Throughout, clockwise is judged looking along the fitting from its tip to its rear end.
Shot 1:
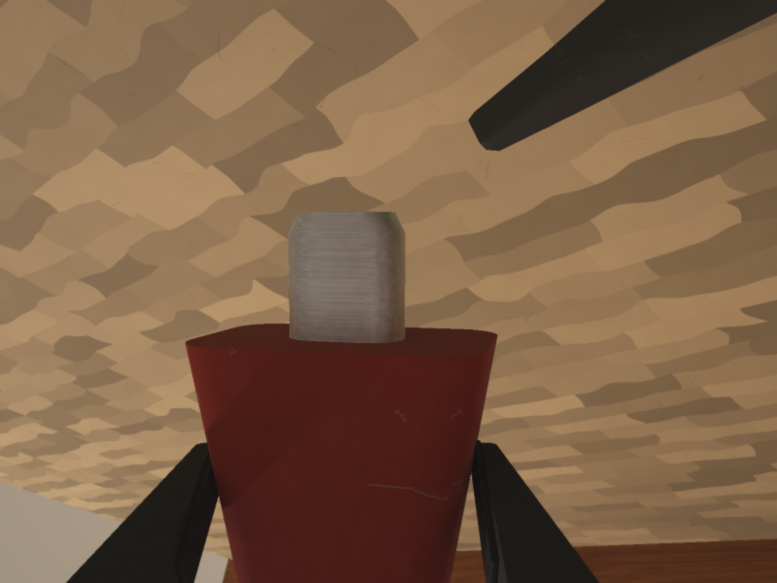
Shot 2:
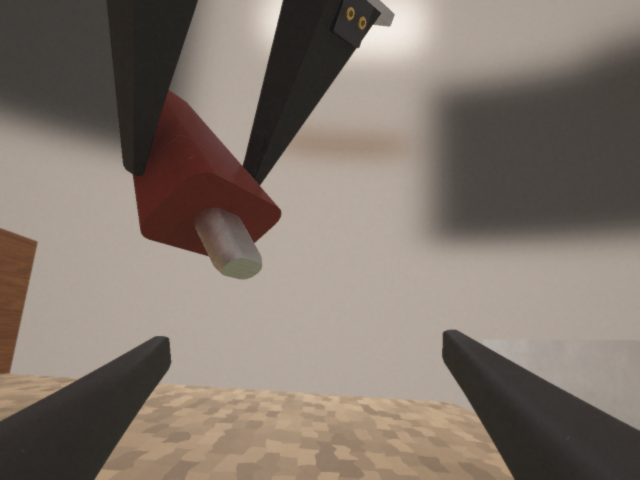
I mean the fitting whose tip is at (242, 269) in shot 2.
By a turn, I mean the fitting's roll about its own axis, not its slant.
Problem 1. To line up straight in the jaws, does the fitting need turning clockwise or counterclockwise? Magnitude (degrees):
14° counterclockwise
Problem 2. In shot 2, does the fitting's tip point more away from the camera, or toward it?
Toward
